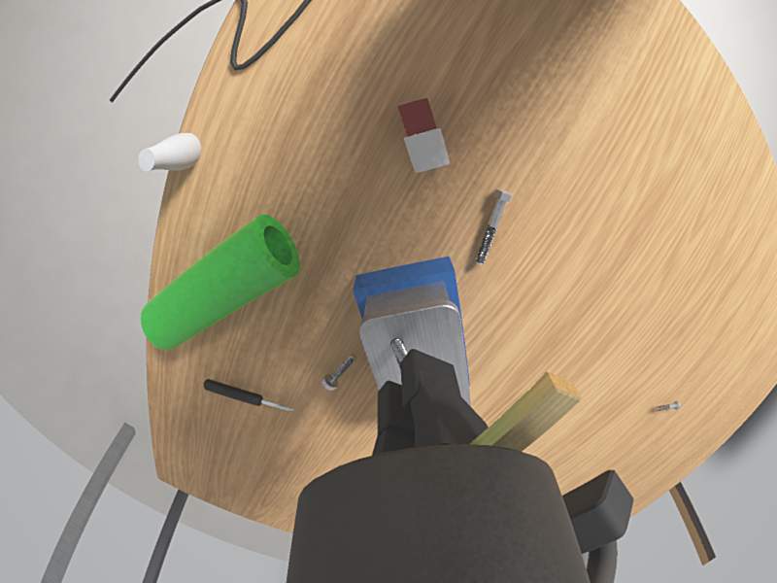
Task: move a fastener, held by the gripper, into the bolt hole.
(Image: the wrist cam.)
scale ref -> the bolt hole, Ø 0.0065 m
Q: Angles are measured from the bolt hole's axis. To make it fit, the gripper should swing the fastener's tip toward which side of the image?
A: Right

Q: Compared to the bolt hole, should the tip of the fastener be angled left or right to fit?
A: Right.
